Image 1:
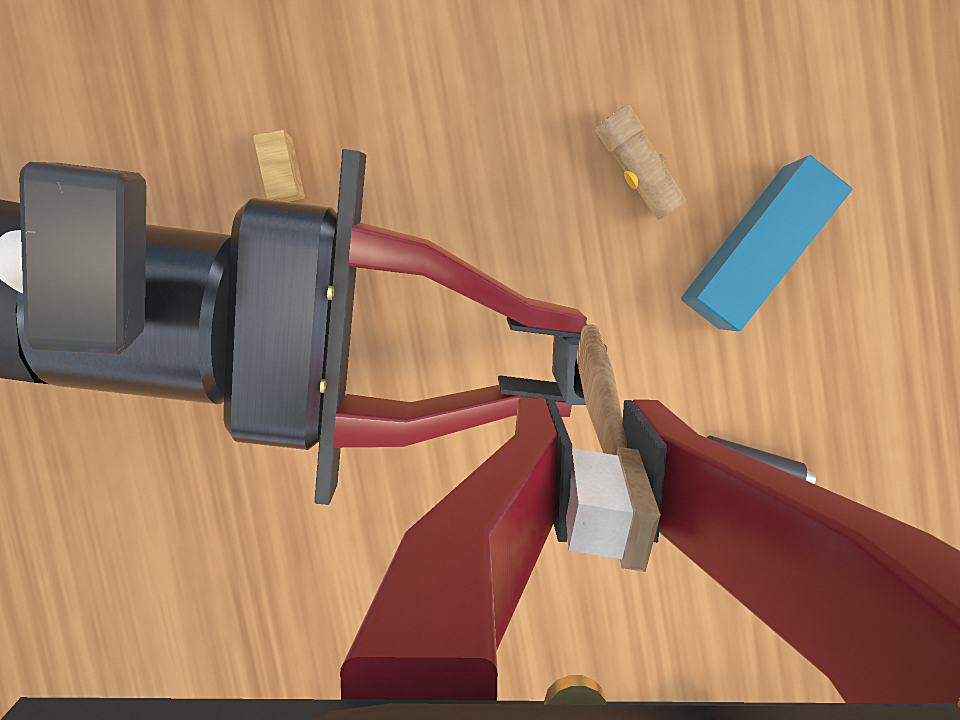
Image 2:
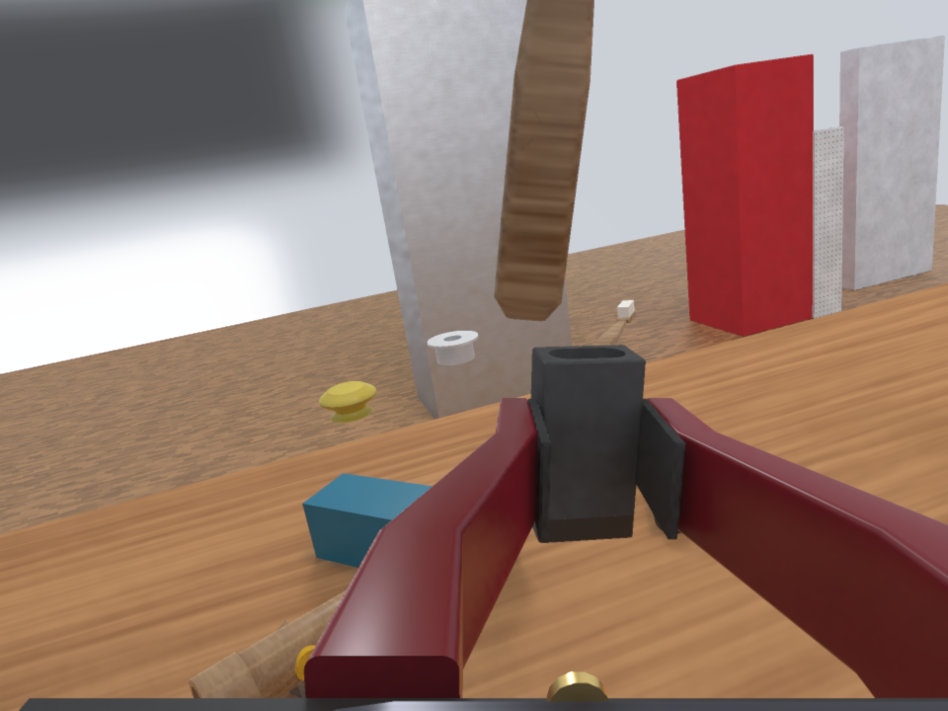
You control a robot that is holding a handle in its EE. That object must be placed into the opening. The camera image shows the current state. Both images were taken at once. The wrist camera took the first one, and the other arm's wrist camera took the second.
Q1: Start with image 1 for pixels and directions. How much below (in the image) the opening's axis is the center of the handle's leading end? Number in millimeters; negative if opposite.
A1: -14.3
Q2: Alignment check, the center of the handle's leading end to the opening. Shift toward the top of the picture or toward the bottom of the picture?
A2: down
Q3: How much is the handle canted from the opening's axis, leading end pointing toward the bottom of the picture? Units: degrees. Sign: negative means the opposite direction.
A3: -4
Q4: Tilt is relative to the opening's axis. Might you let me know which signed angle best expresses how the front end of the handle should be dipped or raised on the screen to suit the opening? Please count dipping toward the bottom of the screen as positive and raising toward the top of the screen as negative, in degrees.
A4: +4°
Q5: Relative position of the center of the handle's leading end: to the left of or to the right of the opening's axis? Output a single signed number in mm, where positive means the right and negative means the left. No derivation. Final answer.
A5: -1.8
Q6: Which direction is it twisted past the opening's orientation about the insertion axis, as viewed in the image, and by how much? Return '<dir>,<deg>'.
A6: clockwise,7
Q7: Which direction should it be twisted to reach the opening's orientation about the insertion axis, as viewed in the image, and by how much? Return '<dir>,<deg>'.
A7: counterclockwise,7
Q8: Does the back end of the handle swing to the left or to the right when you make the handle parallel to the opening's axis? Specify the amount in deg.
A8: 5° right
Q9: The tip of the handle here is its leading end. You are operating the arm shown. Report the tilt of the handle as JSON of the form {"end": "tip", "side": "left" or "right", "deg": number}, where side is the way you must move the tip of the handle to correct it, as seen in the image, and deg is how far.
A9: {"end": "tip", "side": "left", "deg": 5}
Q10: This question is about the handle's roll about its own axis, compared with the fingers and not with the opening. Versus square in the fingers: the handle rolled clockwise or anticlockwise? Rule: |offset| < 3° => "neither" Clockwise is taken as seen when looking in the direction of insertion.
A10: clockwise
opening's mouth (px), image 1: (586, 375)
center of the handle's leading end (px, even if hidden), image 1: (587, 341)
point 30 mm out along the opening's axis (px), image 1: (602, 402)
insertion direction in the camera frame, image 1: [0.00, -0.24, 0.97]
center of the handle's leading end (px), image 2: (525, 317)
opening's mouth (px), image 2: (587, 353)
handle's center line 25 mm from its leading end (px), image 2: (539, 195)
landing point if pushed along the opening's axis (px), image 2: (524, 357)
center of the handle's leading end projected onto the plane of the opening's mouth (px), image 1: (582, 336)
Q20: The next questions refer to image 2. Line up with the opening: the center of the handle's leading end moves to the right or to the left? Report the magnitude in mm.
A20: 13.3 mm right
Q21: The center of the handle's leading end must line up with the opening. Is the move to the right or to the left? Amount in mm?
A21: 13.3 mm right
